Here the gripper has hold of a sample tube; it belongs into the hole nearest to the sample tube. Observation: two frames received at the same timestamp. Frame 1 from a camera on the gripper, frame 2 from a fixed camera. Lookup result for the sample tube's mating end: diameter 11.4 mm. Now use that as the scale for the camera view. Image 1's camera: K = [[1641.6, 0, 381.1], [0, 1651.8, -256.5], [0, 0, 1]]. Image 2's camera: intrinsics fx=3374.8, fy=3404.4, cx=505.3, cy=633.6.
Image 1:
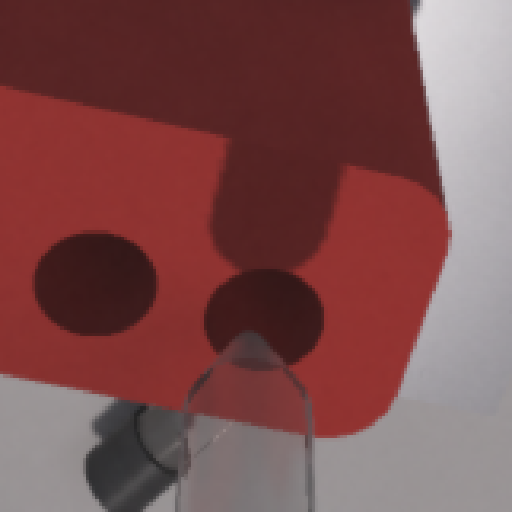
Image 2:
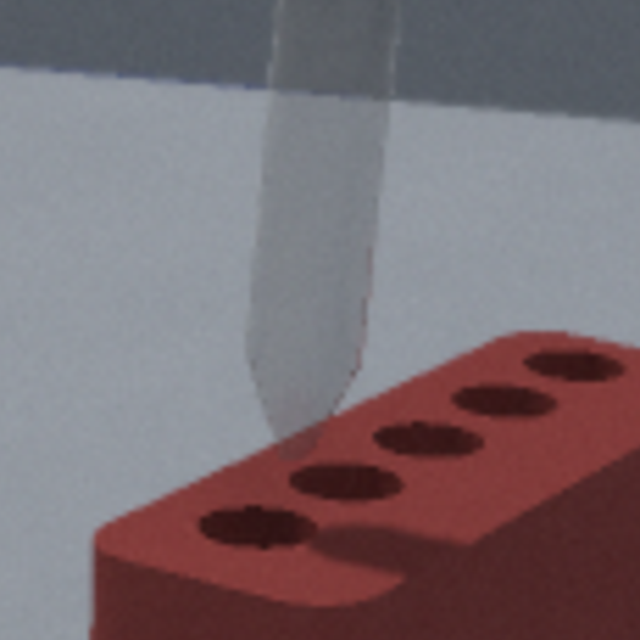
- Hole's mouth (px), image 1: (264, 320)
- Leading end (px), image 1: (248, 344)
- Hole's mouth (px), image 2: (257, 527)
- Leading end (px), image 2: (292, 456)
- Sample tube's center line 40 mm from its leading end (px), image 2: (334, 50)
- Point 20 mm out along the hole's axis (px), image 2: (265, 330)
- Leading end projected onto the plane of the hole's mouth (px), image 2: (290, 526)
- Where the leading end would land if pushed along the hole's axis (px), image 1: (249, 295)

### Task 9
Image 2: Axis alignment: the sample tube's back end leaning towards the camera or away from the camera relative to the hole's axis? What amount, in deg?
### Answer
Towards, 1°

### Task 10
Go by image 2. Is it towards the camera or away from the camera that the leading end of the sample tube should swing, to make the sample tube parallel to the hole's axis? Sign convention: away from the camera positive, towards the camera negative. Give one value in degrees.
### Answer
-1

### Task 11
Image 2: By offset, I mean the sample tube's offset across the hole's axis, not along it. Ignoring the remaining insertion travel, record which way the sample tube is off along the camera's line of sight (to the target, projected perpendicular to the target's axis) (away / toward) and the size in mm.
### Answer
Away, 1 mm

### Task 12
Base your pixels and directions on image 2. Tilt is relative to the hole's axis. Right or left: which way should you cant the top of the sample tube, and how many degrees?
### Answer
Left, 3 degrees
